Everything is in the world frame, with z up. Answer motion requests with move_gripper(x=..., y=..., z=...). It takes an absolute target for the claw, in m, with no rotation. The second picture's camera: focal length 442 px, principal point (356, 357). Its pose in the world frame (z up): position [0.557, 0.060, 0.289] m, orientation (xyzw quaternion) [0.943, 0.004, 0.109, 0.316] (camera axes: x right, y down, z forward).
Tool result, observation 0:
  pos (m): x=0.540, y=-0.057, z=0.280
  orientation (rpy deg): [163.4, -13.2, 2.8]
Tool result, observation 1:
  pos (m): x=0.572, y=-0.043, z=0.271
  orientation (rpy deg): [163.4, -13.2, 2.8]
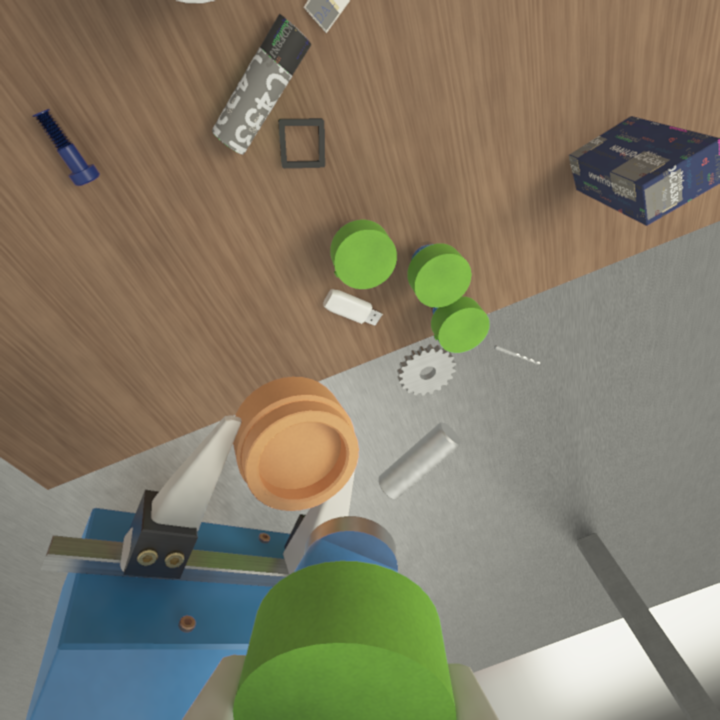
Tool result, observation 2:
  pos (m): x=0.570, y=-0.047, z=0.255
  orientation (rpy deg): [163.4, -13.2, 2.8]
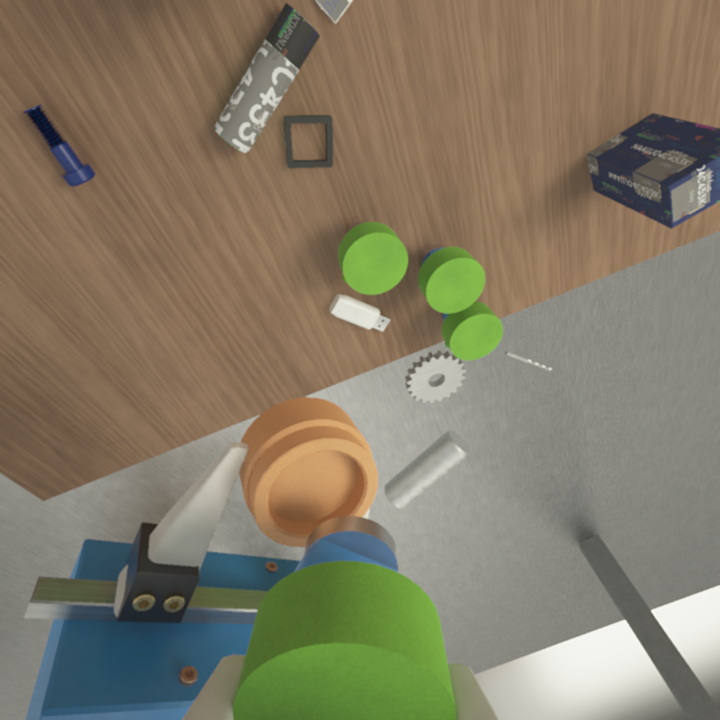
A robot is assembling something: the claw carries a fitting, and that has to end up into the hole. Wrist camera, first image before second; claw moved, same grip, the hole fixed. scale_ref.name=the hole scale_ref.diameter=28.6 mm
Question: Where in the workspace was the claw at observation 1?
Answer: x=0.572, y=-0.043, z=0.271
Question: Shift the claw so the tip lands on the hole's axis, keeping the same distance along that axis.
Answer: move_gripper(x=0.563, y=-0.036, z=0.253)
